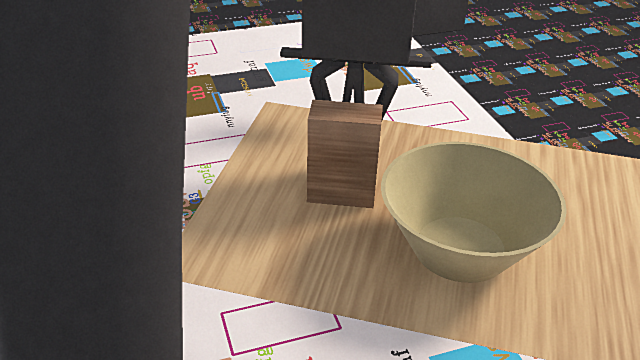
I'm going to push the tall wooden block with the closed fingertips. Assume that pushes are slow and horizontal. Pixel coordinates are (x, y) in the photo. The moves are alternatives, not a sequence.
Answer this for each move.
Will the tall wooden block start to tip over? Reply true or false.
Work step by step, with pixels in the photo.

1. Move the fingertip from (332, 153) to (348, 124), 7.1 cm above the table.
Center of mass: (343, 155)
The push is 7.1 cm up, and the edge of the base is 1.6 cm past the center of mass.
Tipping takes table friction over about 0.2, and most tables have more.
Answer: true

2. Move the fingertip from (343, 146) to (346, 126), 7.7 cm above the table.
Center of mass: (343, 155)
The push is 7.7 cm up, and the edge of the base is 1.6 cm past the center of mass.
Tipping takes table friction over about 0.2, and most tables have more.
Answer: true
